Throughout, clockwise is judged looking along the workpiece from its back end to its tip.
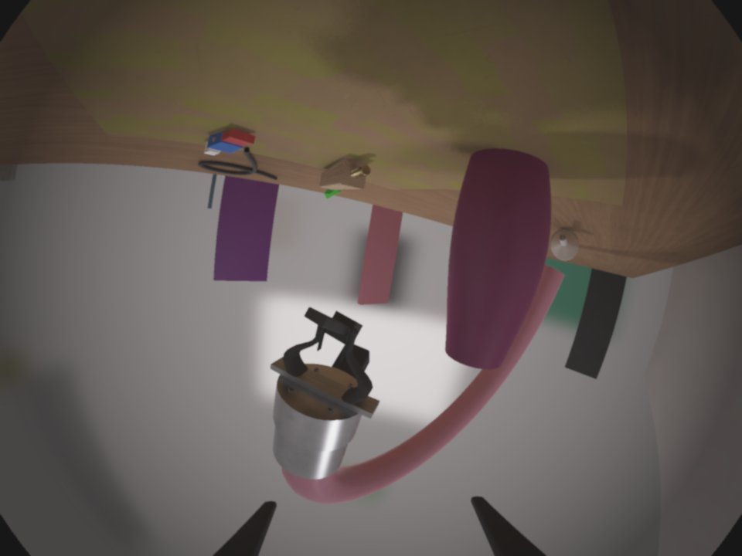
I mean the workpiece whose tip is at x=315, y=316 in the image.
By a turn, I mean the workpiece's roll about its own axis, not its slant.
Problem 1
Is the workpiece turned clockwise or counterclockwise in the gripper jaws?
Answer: Counterclockwise
